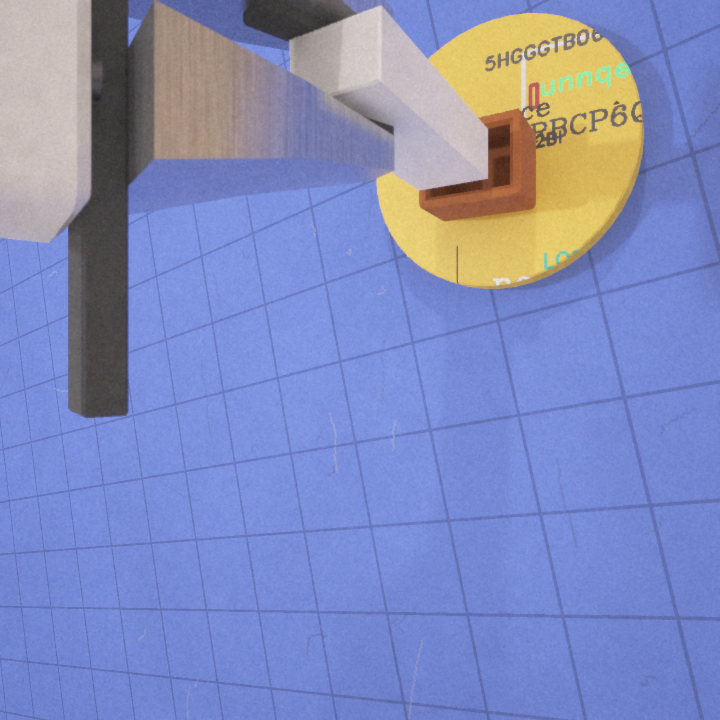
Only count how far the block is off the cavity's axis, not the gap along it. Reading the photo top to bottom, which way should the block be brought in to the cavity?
Toward the top
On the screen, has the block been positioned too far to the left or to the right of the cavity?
It has been positioned too far to the left.
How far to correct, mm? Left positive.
-2.7 mm
